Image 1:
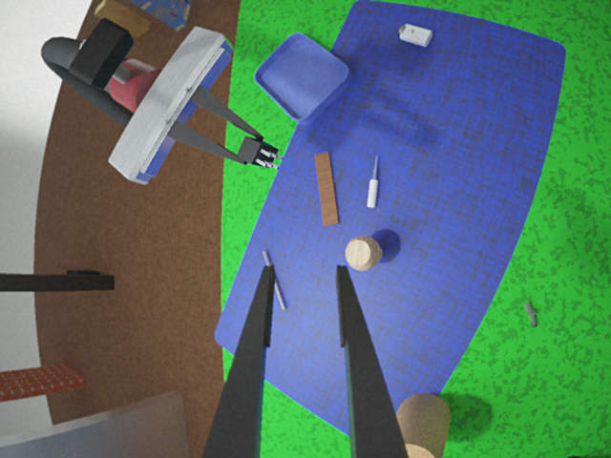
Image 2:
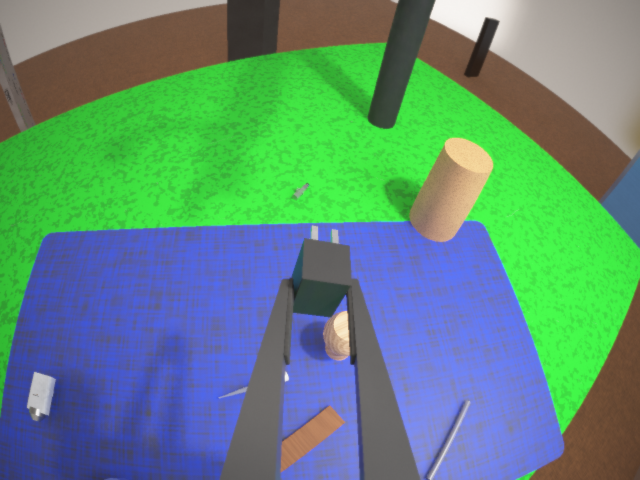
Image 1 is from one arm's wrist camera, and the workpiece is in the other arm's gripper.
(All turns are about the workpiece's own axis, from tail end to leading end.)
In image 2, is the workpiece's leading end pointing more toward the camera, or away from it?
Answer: Away
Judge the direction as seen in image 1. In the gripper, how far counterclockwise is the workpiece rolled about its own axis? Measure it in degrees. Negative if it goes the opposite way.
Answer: 14
